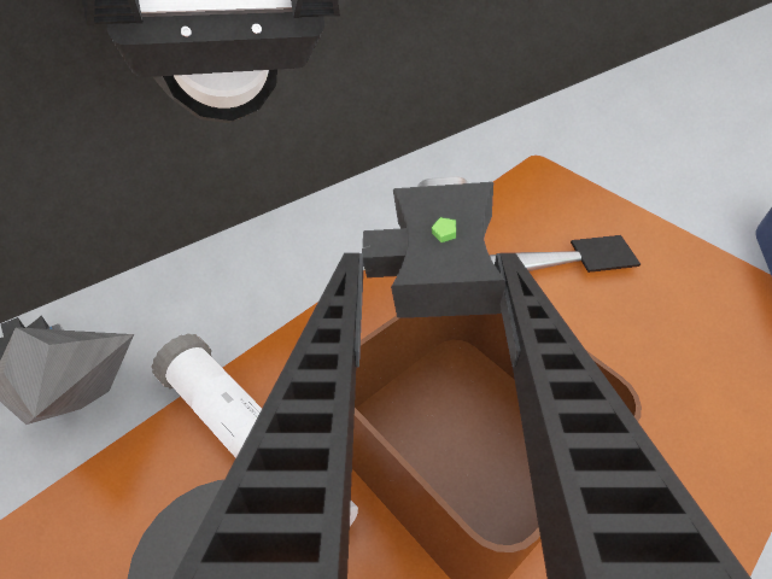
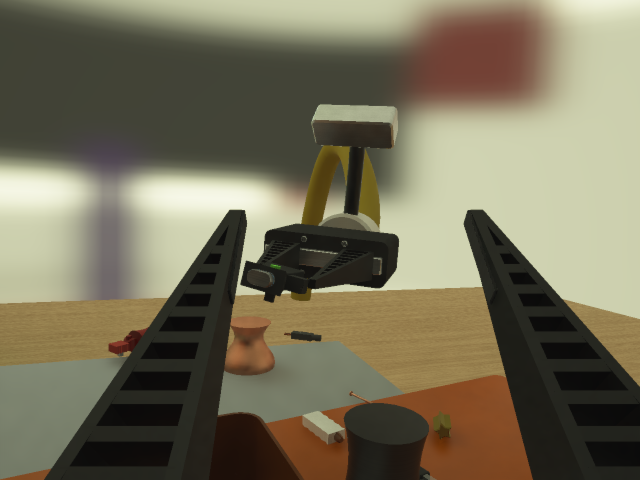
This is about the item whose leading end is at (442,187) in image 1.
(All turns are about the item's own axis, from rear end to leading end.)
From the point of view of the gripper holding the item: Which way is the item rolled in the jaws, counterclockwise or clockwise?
Counterclockwise
